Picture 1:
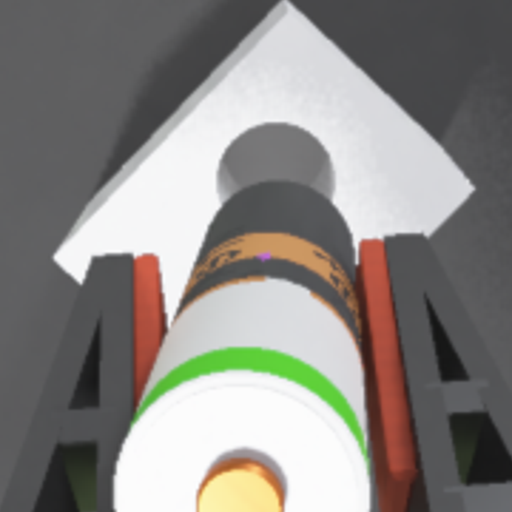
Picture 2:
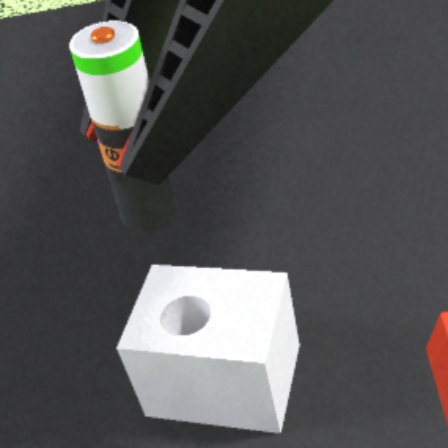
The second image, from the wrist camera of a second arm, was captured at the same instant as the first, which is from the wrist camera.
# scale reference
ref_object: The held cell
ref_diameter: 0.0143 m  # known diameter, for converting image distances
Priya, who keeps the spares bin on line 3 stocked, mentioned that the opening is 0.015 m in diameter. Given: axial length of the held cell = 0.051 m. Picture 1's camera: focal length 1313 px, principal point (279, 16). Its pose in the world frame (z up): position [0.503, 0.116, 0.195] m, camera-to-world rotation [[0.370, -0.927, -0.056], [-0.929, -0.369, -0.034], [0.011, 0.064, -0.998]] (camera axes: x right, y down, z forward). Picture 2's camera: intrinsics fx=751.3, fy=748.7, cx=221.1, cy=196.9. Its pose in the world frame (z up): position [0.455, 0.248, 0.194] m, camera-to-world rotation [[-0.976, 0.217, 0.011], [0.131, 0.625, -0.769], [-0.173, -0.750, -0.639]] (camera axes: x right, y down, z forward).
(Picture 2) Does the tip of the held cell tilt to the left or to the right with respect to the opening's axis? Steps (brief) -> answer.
Tip at (149, 212)
50 mm back along its center line: (103, 37)
If it were straight, that would be at (92, 35)
The difference has a component of 9.4 px to the right
At about 4.87 px/mm, that's 9.4 / 4.87 = 1.9 mm
Its back end leans asin(1.9 / 50) = 2° that way, so its tip points to the left
Answer: left

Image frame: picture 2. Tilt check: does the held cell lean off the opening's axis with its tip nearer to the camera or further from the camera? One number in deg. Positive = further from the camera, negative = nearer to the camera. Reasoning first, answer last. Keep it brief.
Tip at (149, 212)
50 mm back along its center line: (103, 37)
If it were straight, that would be at (92, 35)
The difference has a component of 4.8 px nearer to the camera
At about 2.16 px/mm, that's 4.8 / 2.16 = 2.2 mm
Its back end leans asin(2.2 / 50) = 3° that way, so its tip points further from the camera
Answer: 3

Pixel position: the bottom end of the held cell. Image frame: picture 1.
(278, 254)

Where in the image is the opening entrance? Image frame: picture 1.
(275, 181)

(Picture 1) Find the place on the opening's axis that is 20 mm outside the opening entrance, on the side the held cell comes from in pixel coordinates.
(277, 216)

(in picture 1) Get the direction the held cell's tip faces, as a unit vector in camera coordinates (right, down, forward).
[0.04, -0.09, 0.99]

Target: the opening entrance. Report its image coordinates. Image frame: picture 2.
(185, 315)

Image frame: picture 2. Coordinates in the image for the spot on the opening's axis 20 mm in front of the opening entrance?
(170, 266)

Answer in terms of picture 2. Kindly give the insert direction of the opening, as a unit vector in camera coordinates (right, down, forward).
[0.17, 0.75, 0.64]

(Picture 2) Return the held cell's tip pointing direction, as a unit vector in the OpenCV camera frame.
[0.12, 0.73, 0.67]

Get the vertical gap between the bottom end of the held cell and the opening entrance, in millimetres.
40.4 mm

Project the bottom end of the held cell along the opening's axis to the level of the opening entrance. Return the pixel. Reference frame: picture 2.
(182, 316)

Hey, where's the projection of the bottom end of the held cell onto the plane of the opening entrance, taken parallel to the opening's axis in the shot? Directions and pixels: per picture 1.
(275, 174)

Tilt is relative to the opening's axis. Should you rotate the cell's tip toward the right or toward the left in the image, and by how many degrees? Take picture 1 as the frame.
Toward the left, 3°

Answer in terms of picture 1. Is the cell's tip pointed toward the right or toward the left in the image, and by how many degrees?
Toward the right, 3°
